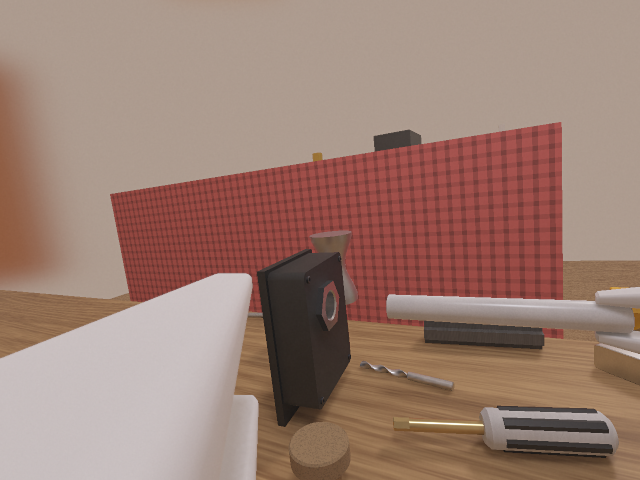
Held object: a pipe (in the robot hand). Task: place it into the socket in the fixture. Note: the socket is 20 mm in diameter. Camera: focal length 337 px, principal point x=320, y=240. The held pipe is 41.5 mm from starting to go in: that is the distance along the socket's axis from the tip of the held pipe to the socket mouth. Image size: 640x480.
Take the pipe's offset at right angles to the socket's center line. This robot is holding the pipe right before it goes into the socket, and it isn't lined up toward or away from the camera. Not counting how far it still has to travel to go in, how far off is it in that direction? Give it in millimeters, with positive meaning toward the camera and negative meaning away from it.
-6.1 mm

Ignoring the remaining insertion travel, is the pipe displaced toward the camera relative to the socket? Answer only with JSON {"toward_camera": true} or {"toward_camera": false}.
{"toward_camera": false}

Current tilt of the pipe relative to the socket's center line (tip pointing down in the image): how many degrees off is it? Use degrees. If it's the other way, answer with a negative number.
-1

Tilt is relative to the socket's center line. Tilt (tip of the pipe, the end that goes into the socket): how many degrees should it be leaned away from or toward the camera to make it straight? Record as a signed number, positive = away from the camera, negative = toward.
-2°
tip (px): x=389, y=306
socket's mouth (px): x=331, y=305
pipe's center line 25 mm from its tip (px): x=426, y=308
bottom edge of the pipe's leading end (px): x=389, y=318
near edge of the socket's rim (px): x=326, y=305
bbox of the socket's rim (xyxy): [326, 291, 335, 319]
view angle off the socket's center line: 69°
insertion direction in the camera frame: [-0.92, 0.05, 0.39]
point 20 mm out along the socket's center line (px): x=357, y=306
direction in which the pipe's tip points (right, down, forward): [-0.90, 0.04, 0.43]
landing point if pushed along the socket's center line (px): x=334, y=304
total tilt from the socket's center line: 3°
